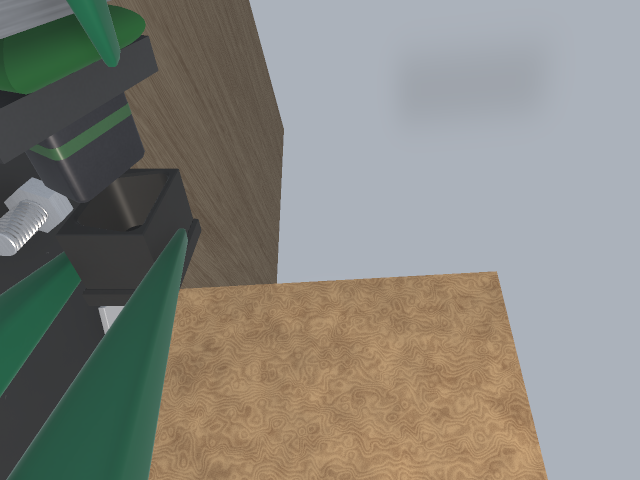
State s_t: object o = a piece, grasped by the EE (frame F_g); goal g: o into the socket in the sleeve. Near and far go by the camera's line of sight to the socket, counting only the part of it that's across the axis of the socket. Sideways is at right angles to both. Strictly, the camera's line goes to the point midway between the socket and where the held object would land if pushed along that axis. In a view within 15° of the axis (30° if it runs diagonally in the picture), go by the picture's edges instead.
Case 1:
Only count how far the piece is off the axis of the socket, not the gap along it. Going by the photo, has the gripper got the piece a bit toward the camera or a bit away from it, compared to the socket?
A bit away from the camera, 4.0 mm.

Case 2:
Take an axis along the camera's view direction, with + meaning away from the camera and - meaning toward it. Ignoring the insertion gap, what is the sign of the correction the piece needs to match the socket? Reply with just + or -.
-

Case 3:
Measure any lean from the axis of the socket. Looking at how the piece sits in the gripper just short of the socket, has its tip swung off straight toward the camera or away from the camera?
Its tip has swung 2° away from the camera.

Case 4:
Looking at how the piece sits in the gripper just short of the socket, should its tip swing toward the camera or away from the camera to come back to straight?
Its tip should swing 2° toward the camera.

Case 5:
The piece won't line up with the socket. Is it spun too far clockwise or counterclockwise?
It's spun 18° too far clockwise.

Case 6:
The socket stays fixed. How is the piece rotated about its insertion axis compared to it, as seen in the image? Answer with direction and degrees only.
clockwise 18 degrees

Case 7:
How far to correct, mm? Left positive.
-4.6 mm

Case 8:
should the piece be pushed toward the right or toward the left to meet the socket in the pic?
toward the right
